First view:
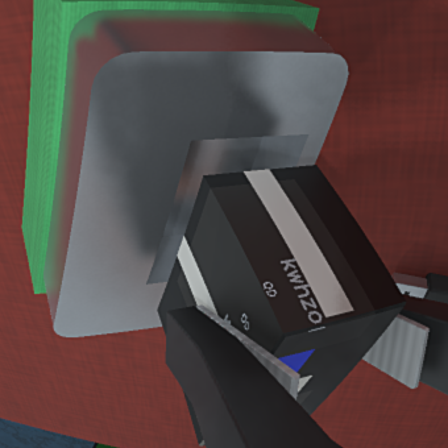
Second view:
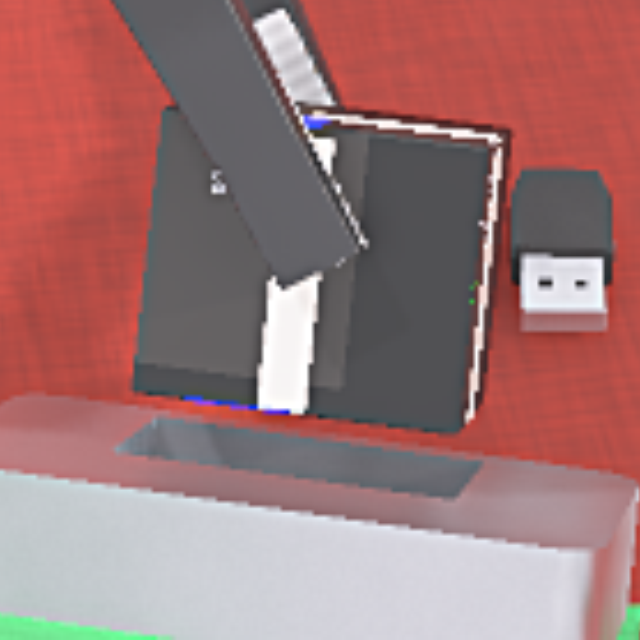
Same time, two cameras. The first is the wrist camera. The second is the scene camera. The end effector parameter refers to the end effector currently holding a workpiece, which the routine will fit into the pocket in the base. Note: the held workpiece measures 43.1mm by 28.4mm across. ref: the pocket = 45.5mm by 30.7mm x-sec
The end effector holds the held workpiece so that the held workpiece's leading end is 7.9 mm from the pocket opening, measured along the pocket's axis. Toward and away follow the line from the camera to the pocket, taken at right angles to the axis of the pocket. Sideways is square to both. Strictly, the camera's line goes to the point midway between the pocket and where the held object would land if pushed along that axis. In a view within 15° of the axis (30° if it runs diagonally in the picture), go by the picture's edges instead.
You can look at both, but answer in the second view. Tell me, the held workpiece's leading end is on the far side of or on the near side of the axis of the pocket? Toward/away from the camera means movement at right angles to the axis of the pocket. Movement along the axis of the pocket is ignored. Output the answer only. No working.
near side
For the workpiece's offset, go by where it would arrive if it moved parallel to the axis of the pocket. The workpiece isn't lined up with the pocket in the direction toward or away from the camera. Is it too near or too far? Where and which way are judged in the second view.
Too near
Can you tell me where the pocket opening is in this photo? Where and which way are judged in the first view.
[225, 215]
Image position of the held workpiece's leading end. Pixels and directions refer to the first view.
[233, 242]
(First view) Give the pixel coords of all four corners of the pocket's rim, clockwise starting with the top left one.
[190, 140], [308, 134], [248, 270], [146, 284]
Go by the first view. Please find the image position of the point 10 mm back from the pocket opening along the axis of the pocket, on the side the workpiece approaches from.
[241, 247]
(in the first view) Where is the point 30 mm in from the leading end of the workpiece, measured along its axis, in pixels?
[285, 354]
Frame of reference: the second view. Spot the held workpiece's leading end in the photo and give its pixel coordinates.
[310, 399]
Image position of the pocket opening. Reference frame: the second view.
[301, 456]
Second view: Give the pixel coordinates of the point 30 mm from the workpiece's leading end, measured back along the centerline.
[334, 172]
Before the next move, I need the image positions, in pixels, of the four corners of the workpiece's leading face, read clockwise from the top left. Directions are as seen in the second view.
[134, 393], [173, 364], [479, 404], [455, 436]
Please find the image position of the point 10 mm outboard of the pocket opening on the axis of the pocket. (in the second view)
[309, 381]
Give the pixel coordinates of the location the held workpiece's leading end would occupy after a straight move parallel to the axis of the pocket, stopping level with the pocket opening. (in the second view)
[303, 458]
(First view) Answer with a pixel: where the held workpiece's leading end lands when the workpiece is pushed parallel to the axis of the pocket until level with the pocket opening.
[220, 217]
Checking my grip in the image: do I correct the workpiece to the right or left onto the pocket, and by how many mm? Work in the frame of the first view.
Right, 1.2 mm
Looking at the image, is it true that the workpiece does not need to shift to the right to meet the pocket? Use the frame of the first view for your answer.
No
